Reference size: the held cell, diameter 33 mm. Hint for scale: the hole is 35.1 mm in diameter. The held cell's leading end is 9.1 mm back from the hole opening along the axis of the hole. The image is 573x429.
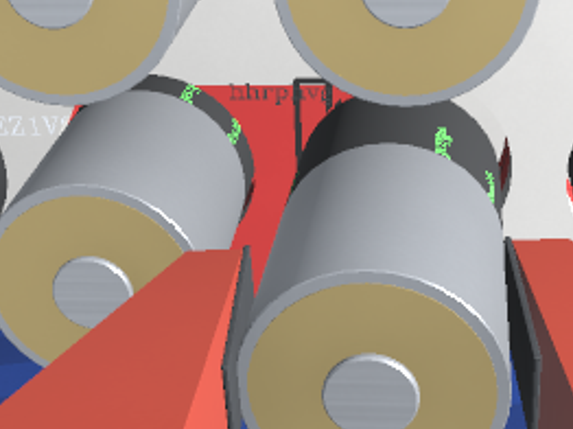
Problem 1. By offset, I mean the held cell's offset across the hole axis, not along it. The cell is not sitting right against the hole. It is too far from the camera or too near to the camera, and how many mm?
Too near to the camera, by 2.1 mm.
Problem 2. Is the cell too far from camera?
No
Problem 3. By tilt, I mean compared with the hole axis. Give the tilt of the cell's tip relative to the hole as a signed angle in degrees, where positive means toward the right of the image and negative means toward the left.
+2°
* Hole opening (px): (409, 172)
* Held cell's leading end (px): (398, 182)
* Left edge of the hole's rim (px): (307, 167)
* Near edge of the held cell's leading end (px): (403, 86)
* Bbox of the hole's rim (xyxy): [308, 75, 511, 261]
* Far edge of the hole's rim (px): (404, 261)
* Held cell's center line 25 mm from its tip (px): (389, 252)
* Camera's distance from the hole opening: 20.1 cm
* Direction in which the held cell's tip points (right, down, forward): [0.10, -0.48, 0.87]
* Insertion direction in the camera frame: [0.07, -0.48, 0.87]
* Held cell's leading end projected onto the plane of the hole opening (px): (400, 160)
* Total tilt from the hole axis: 2 deg
